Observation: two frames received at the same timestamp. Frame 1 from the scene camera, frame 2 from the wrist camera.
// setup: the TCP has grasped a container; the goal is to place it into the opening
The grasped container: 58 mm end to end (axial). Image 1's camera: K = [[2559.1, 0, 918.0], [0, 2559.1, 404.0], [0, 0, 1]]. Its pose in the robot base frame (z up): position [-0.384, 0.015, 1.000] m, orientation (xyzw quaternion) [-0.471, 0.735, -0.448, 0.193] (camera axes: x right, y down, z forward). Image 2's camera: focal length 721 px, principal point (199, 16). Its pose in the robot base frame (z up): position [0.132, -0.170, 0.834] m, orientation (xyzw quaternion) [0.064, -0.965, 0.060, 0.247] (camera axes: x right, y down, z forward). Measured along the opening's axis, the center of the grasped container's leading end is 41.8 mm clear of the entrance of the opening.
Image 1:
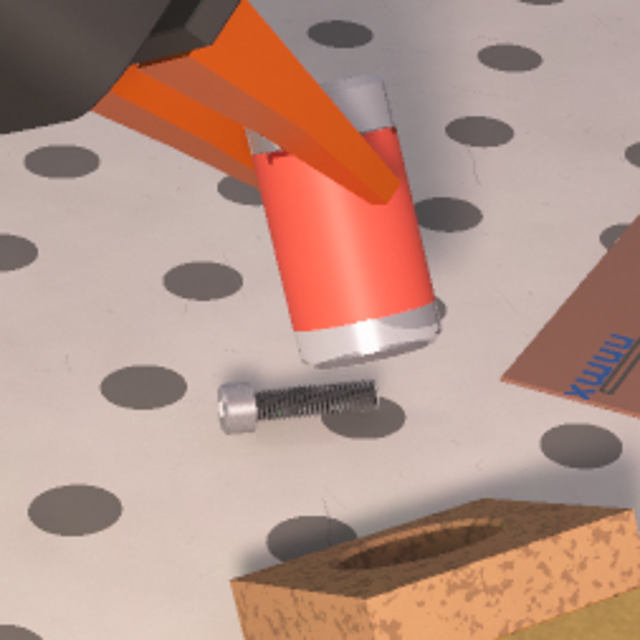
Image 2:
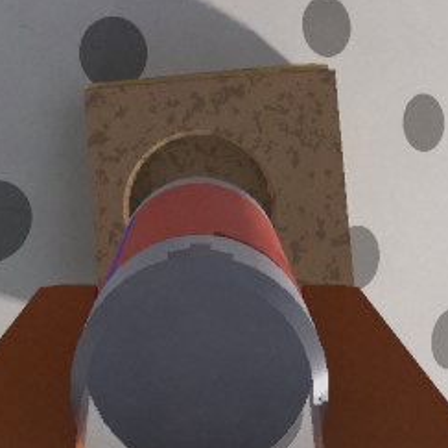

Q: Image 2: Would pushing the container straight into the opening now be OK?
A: Yes. It's lined up and straight, so push it straight in.
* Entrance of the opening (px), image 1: (418, 543)
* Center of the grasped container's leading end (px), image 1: (373, 354)
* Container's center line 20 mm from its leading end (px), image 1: (352, 262)
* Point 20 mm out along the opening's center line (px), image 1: (397, 453)
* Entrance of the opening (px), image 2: (200, 207)
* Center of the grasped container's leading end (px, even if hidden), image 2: (199, 254)
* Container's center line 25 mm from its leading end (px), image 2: (199, 297)
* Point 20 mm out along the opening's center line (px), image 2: (199, 227)
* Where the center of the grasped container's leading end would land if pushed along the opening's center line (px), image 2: (200, 207)
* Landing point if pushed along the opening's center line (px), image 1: (418, 543)
